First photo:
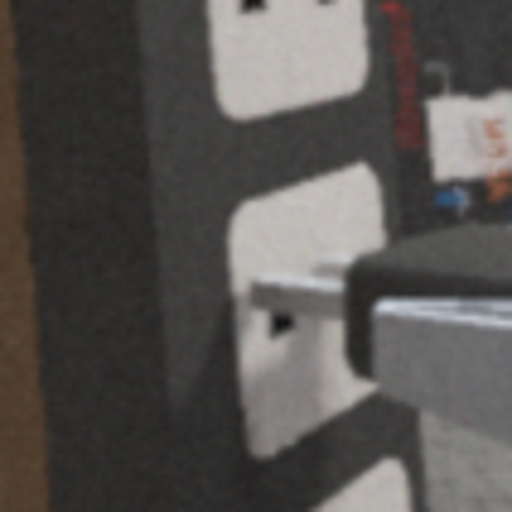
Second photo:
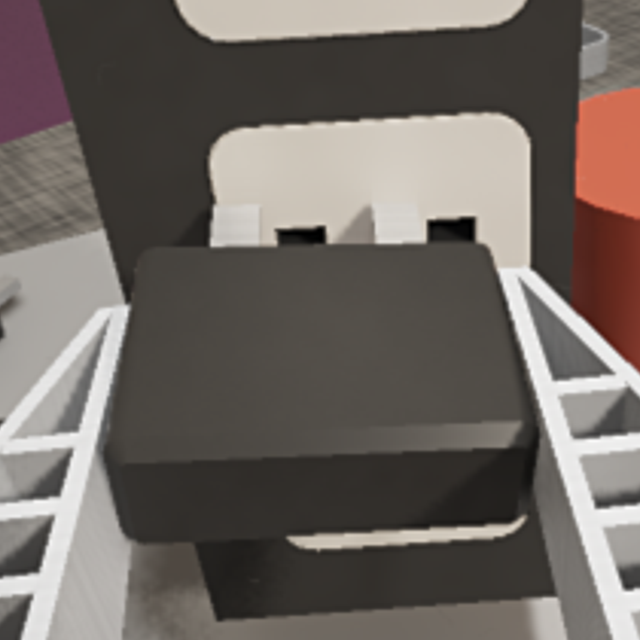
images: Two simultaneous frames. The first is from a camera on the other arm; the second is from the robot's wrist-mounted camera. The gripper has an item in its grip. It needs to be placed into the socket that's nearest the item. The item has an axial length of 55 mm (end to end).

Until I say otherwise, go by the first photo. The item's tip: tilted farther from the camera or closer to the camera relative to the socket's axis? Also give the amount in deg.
closer, 4 degrees
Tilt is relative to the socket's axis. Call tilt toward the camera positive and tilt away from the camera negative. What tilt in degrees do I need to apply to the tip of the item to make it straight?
-4°
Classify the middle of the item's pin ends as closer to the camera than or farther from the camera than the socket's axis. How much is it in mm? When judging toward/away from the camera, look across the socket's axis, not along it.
closer, 9.3 mm
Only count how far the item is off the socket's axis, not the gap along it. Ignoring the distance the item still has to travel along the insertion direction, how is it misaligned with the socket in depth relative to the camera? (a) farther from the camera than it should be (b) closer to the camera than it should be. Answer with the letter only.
b
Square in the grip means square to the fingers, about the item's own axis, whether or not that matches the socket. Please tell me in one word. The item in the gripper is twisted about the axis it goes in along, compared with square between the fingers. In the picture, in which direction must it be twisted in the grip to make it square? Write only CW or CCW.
CCW
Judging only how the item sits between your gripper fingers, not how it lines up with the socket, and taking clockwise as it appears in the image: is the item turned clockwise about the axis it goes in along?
Yes
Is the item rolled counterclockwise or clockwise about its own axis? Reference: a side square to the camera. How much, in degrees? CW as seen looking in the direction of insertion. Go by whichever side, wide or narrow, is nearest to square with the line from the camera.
counterclockwise, 11 degrees
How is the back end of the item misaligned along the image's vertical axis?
Tilted down
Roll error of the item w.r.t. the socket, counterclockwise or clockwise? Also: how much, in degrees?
clockwise, 5 degrees
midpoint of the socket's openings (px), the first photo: (319, 300)
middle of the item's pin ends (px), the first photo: (294, 280)
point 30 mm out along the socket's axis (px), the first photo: (504, 314)
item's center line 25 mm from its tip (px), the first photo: (454, 298)
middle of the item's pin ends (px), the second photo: (316, 214)
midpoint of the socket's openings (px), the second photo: (377, 237)
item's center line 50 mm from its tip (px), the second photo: (327, 465)
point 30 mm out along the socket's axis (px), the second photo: (378, 360)
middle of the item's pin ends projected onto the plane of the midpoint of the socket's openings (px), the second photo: (316, 210)
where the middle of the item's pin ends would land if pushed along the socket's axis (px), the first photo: (288, 279)
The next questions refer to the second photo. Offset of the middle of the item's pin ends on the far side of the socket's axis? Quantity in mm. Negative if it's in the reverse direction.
-3.9
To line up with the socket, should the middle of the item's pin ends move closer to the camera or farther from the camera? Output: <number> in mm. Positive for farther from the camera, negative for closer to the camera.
3.9
